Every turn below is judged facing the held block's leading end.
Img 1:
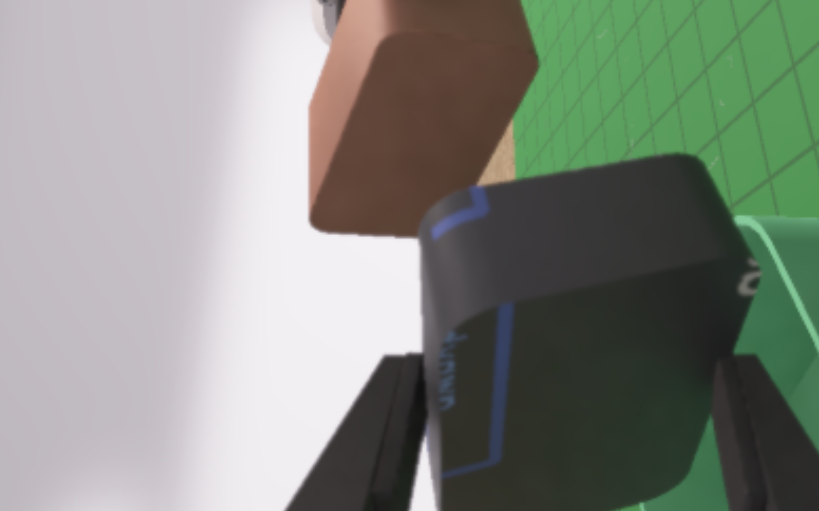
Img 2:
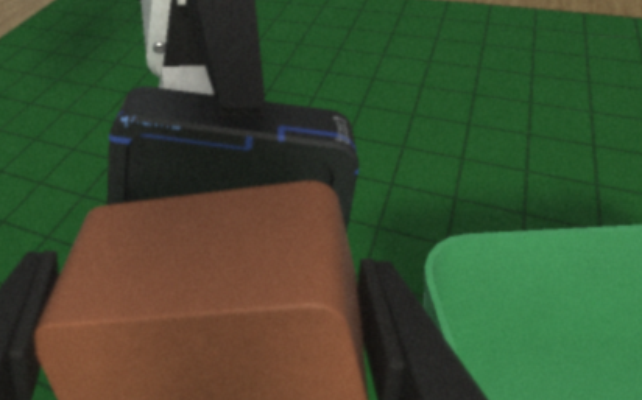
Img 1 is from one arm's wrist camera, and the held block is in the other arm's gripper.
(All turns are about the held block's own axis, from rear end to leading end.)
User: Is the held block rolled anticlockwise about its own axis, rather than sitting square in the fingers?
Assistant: No
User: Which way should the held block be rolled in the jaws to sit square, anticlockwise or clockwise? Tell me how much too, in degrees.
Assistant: Anticlockwise, 16°
